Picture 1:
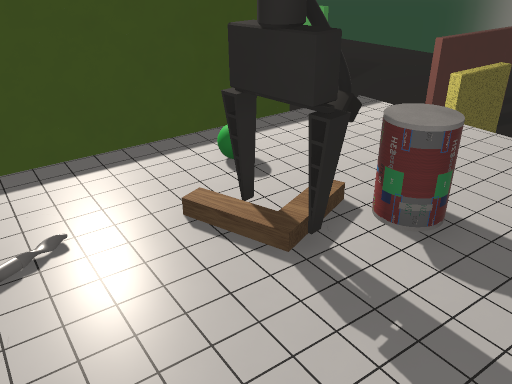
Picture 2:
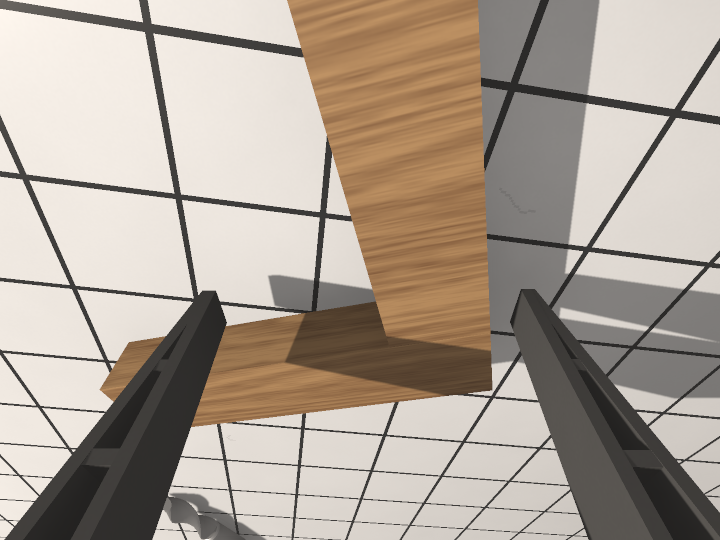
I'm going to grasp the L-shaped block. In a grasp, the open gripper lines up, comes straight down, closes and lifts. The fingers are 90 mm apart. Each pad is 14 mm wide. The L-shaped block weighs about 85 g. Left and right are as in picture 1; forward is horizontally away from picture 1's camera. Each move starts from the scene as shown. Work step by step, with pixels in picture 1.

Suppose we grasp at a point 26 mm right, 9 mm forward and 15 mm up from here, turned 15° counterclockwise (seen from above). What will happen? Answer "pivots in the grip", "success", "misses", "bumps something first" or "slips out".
Open fingertips: (266, 186) and (345, 207)
Their height above the table: 27 mm
Way in: clear.
Between the pads: nothing. They close 6 mm short of it.
Answer: misses

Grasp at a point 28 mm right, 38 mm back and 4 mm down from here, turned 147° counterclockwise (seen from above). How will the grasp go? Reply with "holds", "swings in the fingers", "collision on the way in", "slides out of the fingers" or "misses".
Open fingertips: (297, 213) and (326, 264)
Their height above the table: 8 mm
Way in: a finger hits the L-shaped block at (303, 200).
Answer: collision on the way in

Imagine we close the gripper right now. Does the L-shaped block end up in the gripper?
Open fingertips: (249, 199) and (312, 230)
Their height above the table: 12 mm
Way in: clear.
The fingers overlap it by 9 mm from their tips.
Width at the pads: 31 mm
Once gripped, the pads press on it about 10° from head-on.
Weight: about 85 g
Center of mass: (272, 211), 32 mm horizontally from the middle of where it's gripped
The pads can hold that.
Answer: Yes

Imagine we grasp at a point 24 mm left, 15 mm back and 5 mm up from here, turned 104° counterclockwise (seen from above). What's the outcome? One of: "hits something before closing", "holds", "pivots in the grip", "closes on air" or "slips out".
Open fingertips: (229, 238) and (277, 198)
Their height above the table: 17 mm
Way in: clear.
The fingers overlap it by 4 mm from their tips.
Width at the pads: 29 mm
Once gripped, the pads press on it head-on.
Weight: about 85 g
Center of mass: (272, 211), 26 mm horizontally from the middle of where it's gripped
The pads can hold that.
Answer: holds

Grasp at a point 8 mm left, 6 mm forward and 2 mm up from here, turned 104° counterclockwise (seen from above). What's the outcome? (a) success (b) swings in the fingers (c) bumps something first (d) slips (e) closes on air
Open fingertips: (247, 228) and (291, 192)
Their height above the table: 14 mm
Way in: clear.
The fingers overlap it by 7 mm from their tips.
Width at the pads: 29 mm
Once gripped, the pads press on it head-on.
Weight: about 85 g
Center of mass: (272, 211), 26 mm horizontally from the middle of where it's gripped
The pads can hold that.
Answer: a

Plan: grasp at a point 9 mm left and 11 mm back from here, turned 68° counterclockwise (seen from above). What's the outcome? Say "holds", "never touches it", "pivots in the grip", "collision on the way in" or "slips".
Open fingertips: (227, 228) and (310, 210)
Their height above the table: 12 mm
Way in: a finger hits the L-shaped block at (317, 205).
Answer: collision on the way in

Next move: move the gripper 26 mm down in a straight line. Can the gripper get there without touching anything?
Path of the gripper's tip: (278, 213) to (278, 235)
Height above the table: 12 mm to -14 mm
After 13 mm, a finger hits the table at (320, 239).
Answer: No

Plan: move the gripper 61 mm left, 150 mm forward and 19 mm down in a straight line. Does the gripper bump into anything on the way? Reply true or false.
Path of the gripper's tip: (278, 213) to (227, 170)
Height above the table: 12 mm to -7 mm
After 10 mm, a finger hits the L-shaped block at (303, 219).
Answer: true
